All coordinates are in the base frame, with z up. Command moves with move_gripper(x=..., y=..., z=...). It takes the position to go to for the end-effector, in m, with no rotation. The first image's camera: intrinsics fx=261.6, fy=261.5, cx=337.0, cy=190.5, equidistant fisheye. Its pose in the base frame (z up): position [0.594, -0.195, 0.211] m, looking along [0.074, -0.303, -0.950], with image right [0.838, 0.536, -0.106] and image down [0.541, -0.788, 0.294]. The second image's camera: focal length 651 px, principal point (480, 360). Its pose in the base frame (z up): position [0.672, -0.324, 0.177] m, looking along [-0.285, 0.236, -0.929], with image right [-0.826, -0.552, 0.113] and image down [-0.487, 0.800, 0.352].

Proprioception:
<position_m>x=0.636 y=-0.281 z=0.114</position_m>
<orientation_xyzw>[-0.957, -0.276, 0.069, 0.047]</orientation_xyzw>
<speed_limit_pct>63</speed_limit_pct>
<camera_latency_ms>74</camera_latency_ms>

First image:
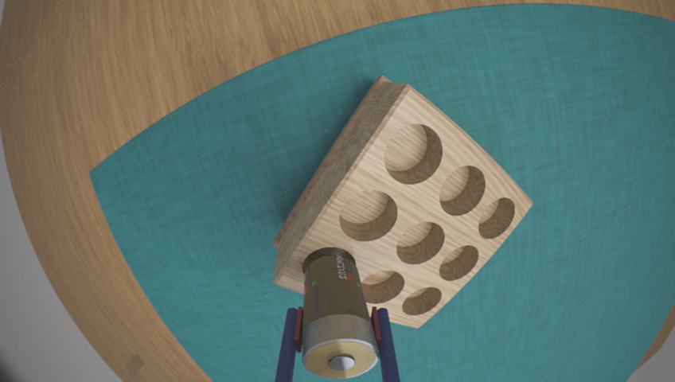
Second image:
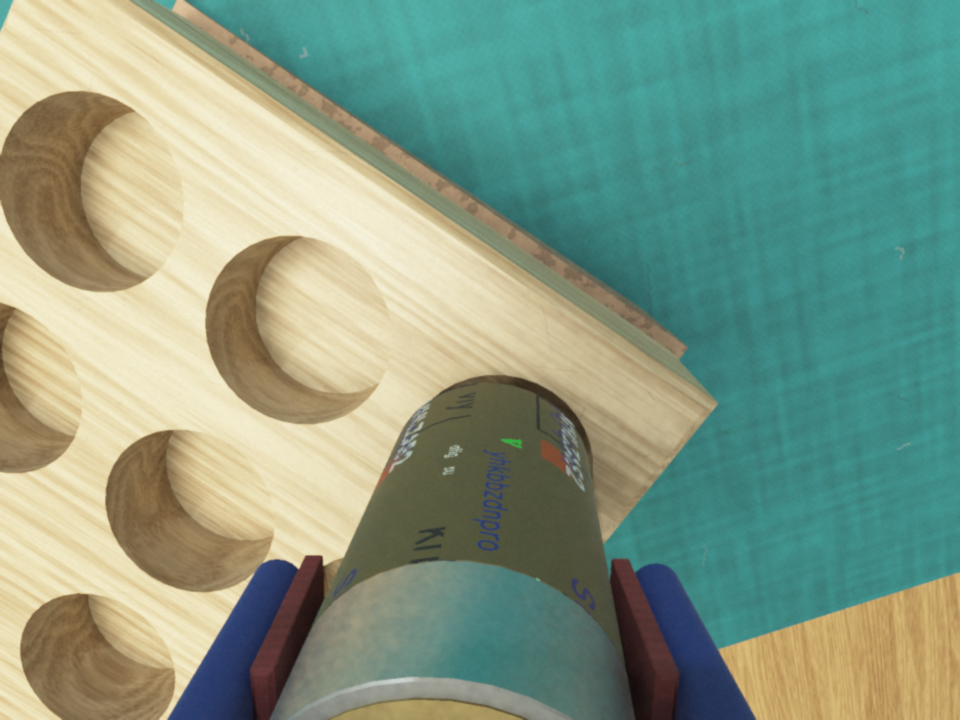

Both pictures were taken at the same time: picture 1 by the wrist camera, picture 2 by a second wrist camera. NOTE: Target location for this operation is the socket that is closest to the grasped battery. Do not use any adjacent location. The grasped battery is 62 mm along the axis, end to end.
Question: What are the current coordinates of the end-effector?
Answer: x=0.636 y=-0.281 z=0.114

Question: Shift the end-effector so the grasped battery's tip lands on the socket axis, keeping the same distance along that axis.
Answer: move_gripper(x=0.635, y=-0.280, z=0.114)
